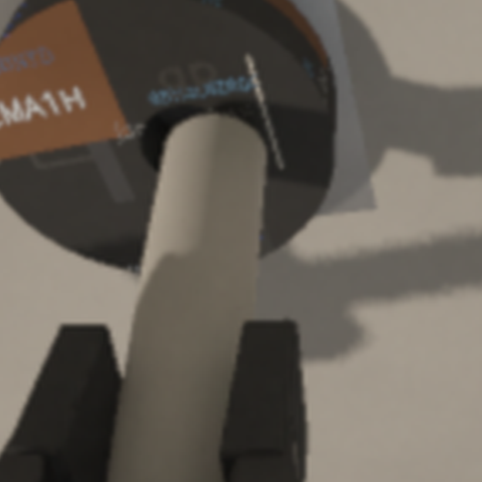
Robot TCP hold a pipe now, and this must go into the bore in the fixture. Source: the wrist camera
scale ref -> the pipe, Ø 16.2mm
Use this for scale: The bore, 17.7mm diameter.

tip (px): [216, 154]
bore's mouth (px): [190, 146]
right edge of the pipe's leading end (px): [265, 163]
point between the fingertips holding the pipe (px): [186, 382]
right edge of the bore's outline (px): [241, 155]
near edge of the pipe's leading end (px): [224, 116]
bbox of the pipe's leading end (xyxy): [166, 115, 265, 191]
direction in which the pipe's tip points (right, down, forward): [-0.04, -0.76, 0.65]
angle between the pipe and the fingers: 15.2 degrees
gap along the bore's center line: 5.4 mm
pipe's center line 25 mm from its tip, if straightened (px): [196, 271]
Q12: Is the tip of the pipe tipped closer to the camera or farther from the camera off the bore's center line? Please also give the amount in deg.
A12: 0.9 degrees farther
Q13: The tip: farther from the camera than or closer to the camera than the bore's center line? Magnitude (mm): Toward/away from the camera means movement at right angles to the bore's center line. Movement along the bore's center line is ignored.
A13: 3.9 mm closer
